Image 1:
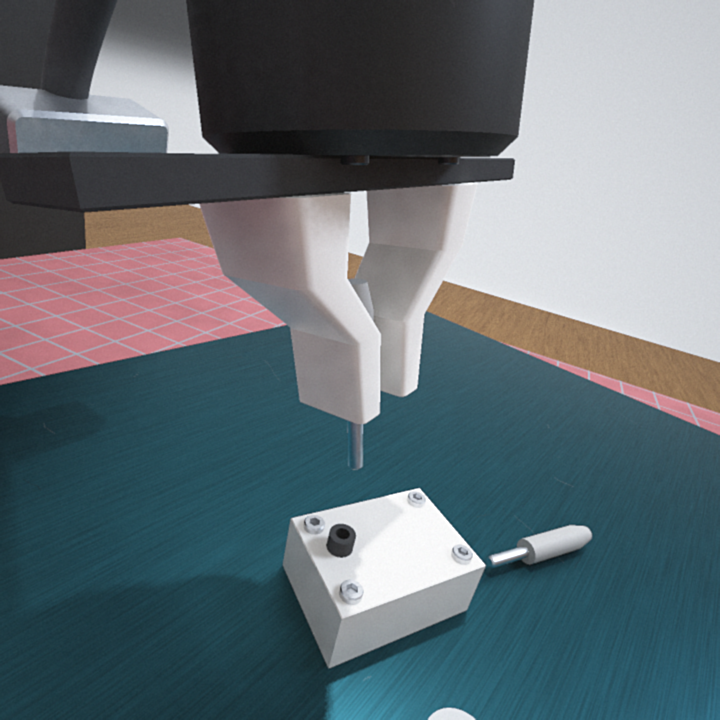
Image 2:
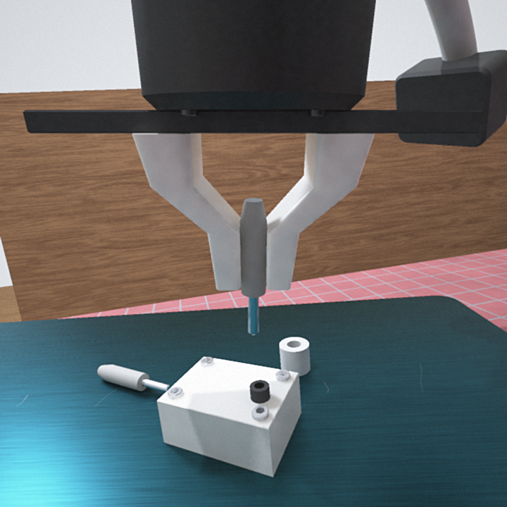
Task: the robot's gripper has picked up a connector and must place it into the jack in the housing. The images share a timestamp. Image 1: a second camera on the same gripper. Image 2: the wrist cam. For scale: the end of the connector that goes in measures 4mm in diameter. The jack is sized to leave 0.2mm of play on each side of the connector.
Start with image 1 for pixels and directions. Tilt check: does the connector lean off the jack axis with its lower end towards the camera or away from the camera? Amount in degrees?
towards, 1 deg
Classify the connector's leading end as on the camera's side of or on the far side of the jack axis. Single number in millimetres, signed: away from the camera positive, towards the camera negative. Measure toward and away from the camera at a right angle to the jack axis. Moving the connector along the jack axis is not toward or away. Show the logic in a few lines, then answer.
Image 1: lower end at (355,466), jack at (342,533)
Image 2: lower end at (253,332), jack at (259,385)
Let g be the gap along the axis, d the offset away from image 1's camera, and s the offset to the right in image 1
s ≈ -0.9 mm
In image 1 it looks 17.6 mm out along the axis: 0.71 g + 0.7 d = 17.6
In image 2 it looks 19.0 mm out along the axis: 0.83 g - 0.25 d + 0.5 s = 19.0
Solving: g = 23.8 mm, d = 1.1 mm
=> +1.1
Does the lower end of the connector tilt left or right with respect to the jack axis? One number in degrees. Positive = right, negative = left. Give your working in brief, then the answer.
Lower end at (355,466)
50 mm back along its center line: (354,288)
If it were straight, that would be at (395,294)
The difference has a component of 41.8 px left
At about 4.29 px/mm, that's 41.8 / 4.29 = 9.7 mm
Its top leans asin(9.7 / 50) = 11° that way, so its lower end points right
=> +11
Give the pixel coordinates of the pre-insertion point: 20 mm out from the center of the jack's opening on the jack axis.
(355,480)
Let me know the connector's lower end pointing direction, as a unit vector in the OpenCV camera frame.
[0.00, 0.92, 0.39]
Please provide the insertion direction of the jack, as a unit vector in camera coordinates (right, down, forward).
[-0.19, 0.89, 0.41]
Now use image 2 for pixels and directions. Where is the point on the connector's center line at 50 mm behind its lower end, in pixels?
(253,205)
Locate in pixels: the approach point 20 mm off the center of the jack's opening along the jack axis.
(255,340)
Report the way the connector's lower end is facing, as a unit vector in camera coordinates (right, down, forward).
[0.00, 0.92, 0.39]
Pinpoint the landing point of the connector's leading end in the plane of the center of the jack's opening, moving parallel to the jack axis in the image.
(258,387)
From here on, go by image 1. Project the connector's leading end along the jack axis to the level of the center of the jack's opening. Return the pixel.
(340,530)
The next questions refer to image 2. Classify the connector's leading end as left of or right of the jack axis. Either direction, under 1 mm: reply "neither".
neither
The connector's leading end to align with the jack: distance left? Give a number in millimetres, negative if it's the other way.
-0.3
